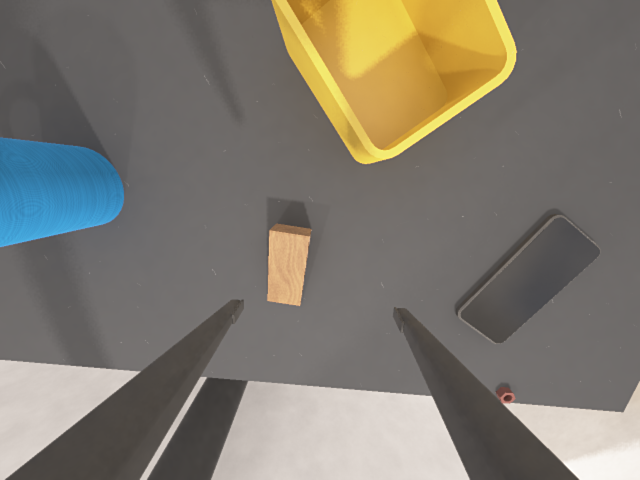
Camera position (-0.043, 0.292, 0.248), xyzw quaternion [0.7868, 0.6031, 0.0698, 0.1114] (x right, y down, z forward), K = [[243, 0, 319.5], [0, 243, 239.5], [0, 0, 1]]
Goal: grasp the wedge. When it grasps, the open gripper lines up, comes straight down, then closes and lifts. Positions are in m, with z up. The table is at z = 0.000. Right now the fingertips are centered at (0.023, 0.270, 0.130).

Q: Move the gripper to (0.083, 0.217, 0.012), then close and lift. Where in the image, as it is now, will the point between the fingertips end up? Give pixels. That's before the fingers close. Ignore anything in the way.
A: (288, 308)

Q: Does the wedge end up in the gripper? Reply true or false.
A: false
